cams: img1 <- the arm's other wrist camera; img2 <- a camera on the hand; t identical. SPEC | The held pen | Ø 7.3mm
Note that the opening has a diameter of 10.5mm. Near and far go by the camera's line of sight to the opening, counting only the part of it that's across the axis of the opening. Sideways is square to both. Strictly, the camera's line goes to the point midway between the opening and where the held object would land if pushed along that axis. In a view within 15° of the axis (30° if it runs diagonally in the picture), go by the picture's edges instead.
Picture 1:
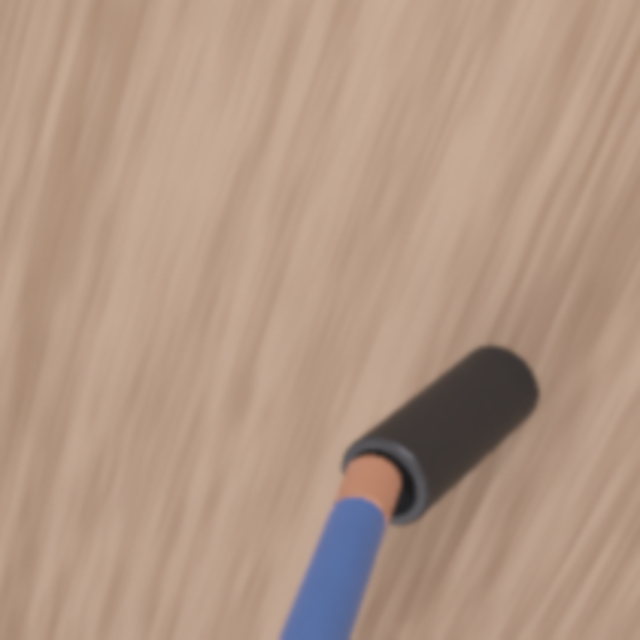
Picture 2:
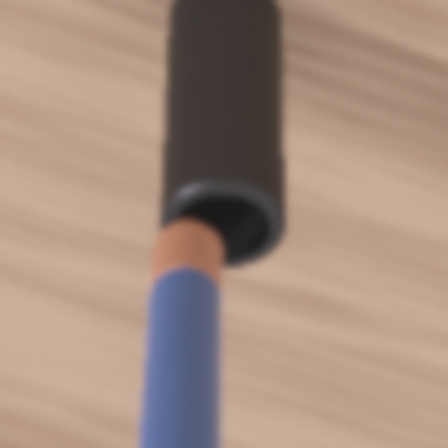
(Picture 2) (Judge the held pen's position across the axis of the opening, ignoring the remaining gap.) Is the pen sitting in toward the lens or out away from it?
in
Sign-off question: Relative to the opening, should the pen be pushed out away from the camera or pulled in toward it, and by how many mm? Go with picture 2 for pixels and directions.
Out away from the camera, 1.6 mm
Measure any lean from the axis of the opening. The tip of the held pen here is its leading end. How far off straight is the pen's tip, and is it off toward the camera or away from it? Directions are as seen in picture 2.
21°, away from the camera
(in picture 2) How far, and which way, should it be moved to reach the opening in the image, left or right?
3.7 mm right
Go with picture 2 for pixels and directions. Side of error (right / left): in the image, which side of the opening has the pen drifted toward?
Left
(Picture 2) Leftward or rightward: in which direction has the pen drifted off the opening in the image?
Leftward
